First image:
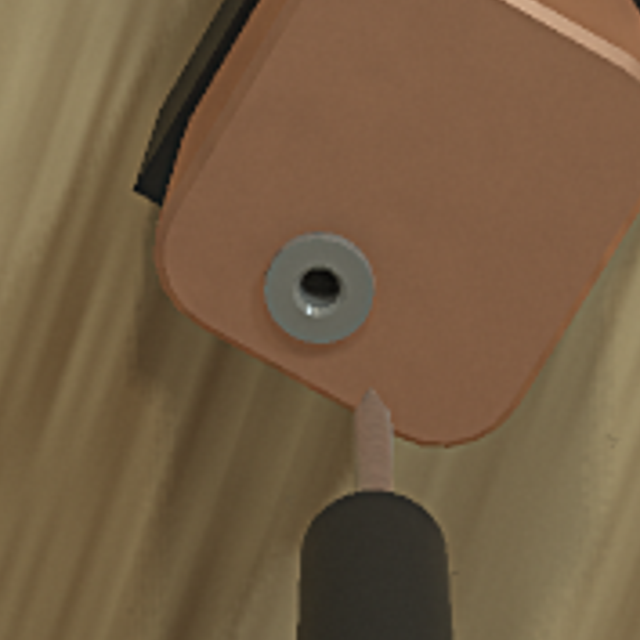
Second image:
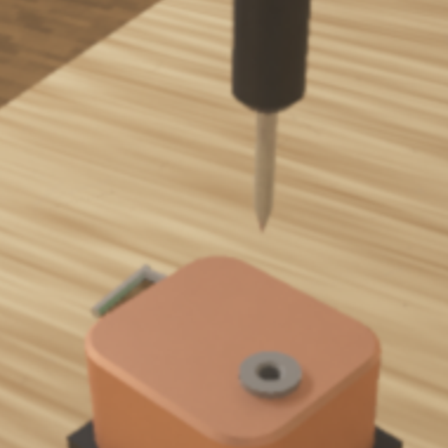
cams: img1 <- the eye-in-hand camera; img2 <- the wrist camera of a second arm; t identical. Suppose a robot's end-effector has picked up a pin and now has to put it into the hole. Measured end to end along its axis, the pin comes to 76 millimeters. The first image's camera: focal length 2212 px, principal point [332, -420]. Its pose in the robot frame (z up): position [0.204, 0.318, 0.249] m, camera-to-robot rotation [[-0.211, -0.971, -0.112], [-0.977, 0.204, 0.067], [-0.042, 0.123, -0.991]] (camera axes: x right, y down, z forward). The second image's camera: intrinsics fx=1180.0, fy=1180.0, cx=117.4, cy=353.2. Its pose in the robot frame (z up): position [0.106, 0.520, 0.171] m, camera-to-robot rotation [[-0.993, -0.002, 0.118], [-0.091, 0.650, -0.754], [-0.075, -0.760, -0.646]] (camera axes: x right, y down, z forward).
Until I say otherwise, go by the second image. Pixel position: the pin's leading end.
[262, 231]

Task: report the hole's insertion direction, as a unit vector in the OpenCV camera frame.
[0.07, 0.76, 0.65]

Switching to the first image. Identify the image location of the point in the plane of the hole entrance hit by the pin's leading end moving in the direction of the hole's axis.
[377, 266]

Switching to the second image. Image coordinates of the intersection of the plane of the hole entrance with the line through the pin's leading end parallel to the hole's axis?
[261, 347]

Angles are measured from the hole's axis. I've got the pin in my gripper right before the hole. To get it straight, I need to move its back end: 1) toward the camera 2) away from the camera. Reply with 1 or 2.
1

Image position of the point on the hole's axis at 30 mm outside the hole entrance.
[271, 241]

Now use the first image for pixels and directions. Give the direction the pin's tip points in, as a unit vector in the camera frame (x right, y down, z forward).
[0.01, -0.15, 0.99]

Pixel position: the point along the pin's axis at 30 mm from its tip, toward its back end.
[374, 576]

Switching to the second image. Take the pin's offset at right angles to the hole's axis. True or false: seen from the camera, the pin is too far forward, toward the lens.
False

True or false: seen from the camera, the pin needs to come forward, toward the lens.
True

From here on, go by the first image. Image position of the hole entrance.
[319, 291]

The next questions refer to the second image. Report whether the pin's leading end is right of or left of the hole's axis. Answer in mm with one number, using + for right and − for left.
-1.6

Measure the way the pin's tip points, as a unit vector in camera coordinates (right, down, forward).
[0.04, 0.78, 0.63]

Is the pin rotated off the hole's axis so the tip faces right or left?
left

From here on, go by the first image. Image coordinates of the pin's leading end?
[371, 390]

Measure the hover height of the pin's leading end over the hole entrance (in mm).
27.4 mm

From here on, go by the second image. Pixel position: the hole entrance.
[270, 371]

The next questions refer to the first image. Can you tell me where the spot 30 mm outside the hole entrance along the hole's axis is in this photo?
[303, 431]
